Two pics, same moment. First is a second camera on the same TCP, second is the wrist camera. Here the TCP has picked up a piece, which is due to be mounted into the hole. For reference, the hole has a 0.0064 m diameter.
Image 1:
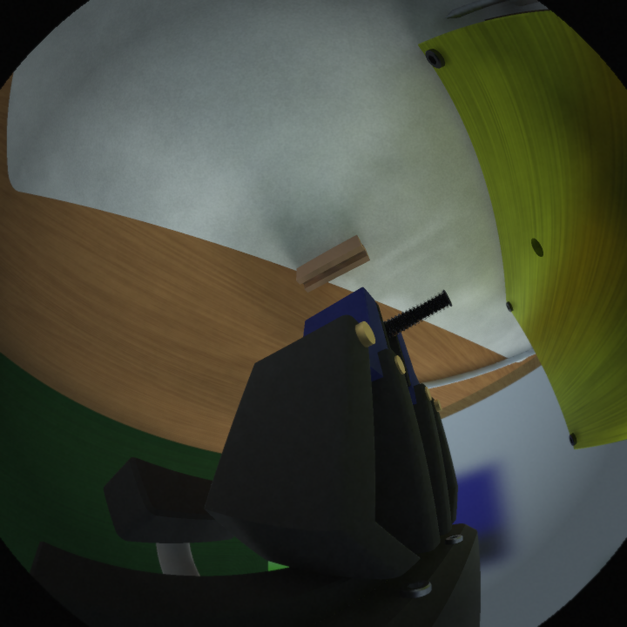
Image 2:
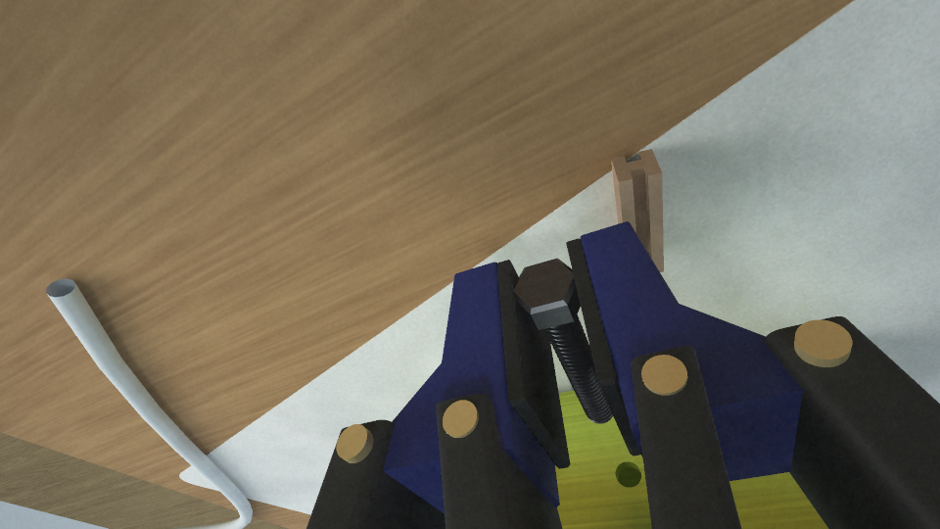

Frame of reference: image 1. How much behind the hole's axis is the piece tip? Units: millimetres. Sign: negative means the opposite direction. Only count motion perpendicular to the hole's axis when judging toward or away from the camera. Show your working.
Image 1: tip at (448, 297), hole at (537, 247)
Image 2: tip at (599, 411), hole at (628, 474)
Let g be the gap along the axis, d the offset away from image 1's camera, and s the offset downward in image 1
s ≈ -0.8 mm
In image 1 it looks 31.0 mm out along the axis: 0.88 g + 0.47 d = 31.0
In image 2 it looks 0.3 mm across the axis (right is positive): -0.63 d - 0.77 s = 0.3
Solving: g = 35.0 mm, d = 0.5 mm
Answer: 0.5
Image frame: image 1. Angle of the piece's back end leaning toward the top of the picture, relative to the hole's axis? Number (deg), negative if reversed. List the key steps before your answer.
Tip at (448, 297)
20 mm back along its center line: (392, 327)
If it were straight, that would be at (392, 327)
The difference has a component of 0.3 px toward the top of the picture
At about 3.16 px/mm, that's 0.3 / 3.16 = 0.1 mm
Its back end leans asin(0.1 / 20) = 0° that way
Answer: 0
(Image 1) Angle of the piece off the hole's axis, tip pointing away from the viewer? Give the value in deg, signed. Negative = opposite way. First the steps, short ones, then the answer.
Tip at (448, 297)
20 mm back along its center line: (392, 327)
If it were straight, that would be at (392, 327)
The difference has a component of 0.1 px toward the viewer
At about 0.61 px/mm, that's 0.1 / 0.61 = 0.2 mm
Its back end leans asin(0.2 / 20) = 1° that way, so its tip points away from the viewer
Answer: 1
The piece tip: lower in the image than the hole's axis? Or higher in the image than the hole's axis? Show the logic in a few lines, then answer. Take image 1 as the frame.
Tip at (448, 297), hole at (537, 247)
Gap along the axis ≈ 34.8 mm
Pushed straight in, it lands at (535, 245)
Its miss has a component of 2.7 px toward the top of the picture
Scale that way ≈ 3.28 px/mm
Offset = 2.7 / 3.28 = 0.8 mm
Answer: Higher
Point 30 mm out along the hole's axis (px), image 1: (463, 292)
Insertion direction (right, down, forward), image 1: [0.77, -0.46, -0.44]
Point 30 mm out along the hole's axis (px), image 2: (605, 425)
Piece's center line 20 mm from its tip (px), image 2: (578, 362)
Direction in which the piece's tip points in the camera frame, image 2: [0.37, 0.64, 0.67]
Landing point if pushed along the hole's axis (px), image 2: (627, 470)
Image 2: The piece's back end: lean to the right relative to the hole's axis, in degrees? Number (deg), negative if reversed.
1
